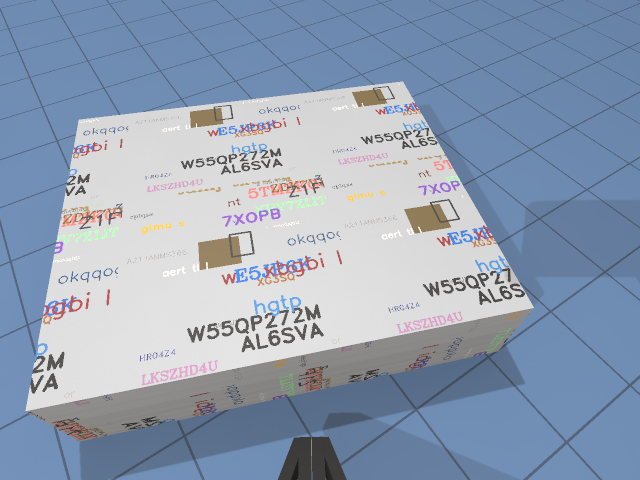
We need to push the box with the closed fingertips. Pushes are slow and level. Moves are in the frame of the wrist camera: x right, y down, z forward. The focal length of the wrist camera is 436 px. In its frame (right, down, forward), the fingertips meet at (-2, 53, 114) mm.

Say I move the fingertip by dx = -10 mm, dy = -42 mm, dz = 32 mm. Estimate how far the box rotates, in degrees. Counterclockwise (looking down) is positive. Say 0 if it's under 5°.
0

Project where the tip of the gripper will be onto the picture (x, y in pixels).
(282, 271)

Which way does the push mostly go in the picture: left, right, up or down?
up

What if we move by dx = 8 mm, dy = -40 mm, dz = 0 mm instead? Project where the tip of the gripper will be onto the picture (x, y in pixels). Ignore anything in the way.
(341, 291)
